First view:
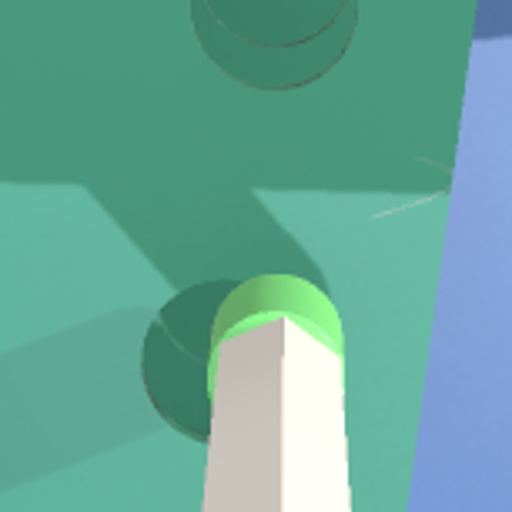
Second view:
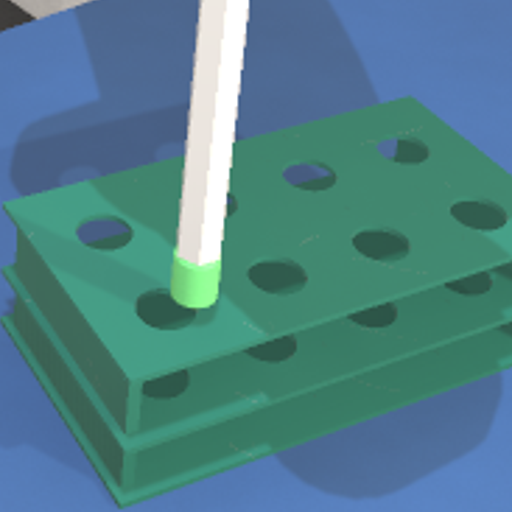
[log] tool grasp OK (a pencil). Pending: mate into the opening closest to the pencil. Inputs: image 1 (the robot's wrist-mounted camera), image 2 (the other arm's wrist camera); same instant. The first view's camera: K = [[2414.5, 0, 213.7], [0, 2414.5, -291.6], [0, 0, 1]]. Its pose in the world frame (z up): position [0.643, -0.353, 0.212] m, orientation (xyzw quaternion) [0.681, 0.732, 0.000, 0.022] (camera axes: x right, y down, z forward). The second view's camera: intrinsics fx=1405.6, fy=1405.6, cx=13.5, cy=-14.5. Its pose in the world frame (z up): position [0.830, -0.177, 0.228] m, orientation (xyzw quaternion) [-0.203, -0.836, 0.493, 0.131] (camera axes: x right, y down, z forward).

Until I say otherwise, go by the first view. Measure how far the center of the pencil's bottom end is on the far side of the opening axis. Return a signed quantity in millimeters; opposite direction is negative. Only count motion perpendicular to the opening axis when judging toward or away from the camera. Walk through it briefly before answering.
The first view: leading end at [277, 334], opening at [225, 363]
The second view: leading end at [193, 296], opening at [165, 309]
Let g be the gap along the axis, d the offset away from the first view's camera, and s the offset to the right in the first view
s ≈ 3.7 mm
In the first view it looks -2.3 mm out along the axis: 0.29 g + 0.96 d - 0.03 s = -2.3
In the second view it looks 3.1 mm out along the axis: 0.75 g - 0.4 d - 0.52 s = 3.1
Solving: g = 4.7 mm, d = -3.7 mm
Final answer: -3.7
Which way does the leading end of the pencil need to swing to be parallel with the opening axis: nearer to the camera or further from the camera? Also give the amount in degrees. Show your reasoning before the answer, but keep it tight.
Leading end at [277, 334]
30 mm back along its center line: [274, 479]
If it were straight, that would be at [274, 479]
The difference has a component of 0.0 px nearer to the camera
At about 16.6 px/mm, that's 0.0 / 16.6 = 0.0 mm
Its tail end leans asin(0.0 / 30) = 0° that way
Final answer: 0 deg
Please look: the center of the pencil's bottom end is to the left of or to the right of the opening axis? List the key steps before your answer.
Leading end at [277, 334], opening at [225, 363]
Gap along the axis ≈ 4.7 mm
Pushed straight in, it lands at [277, 316]
Its miss has a component of 49.6 px to the right
Scale that way ≈ 13.52 px/mm
Offset = 49.6 / 13.52 = 3.7 mm
Final answer: Right
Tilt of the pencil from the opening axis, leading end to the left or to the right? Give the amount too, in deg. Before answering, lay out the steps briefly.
Leading end at [277, 334]
30 mm back along its center line: [274, 479]
If it were straight, that would be at [274, 479]
The difference has a component of 0.0 px to the left
At about 16.8 px/mm, that's 0.0 / 16.8 = 0.0 mm
Its tail end leans asin(0.0 / 30) = 0° that way
Final answer: 0 deg
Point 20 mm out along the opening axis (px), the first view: [216, 454]
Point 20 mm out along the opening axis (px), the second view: [173, 230]
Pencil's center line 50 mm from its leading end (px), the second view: [215, 85]
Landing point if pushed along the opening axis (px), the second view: [191, 314]
